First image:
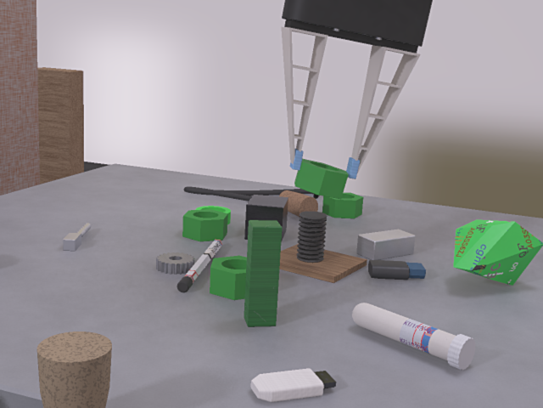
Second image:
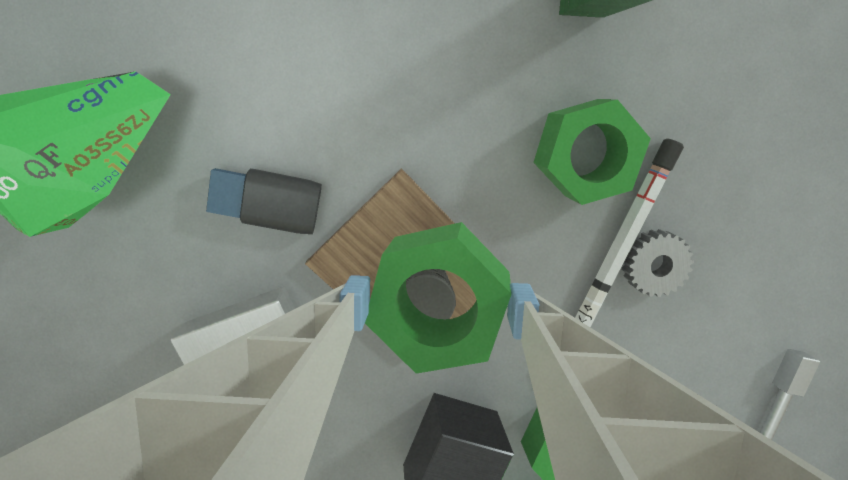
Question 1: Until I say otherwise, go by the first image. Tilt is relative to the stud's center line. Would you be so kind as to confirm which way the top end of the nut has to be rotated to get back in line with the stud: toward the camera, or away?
Toward

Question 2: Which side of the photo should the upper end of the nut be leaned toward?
The left.

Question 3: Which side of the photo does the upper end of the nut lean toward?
The right.

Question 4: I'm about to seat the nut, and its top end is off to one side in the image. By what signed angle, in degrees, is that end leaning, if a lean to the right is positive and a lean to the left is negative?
12°

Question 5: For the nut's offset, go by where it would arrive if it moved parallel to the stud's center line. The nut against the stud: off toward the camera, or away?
toward the camera

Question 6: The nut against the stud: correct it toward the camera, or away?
away

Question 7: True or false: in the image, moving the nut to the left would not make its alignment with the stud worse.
True

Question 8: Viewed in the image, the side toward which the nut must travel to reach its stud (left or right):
Left

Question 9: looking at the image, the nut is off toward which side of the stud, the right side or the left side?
the right side
